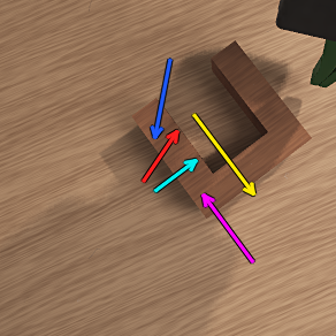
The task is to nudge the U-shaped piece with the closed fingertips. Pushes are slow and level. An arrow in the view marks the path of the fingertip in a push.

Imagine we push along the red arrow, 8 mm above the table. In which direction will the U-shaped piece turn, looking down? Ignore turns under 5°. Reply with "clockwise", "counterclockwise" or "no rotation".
clockwise
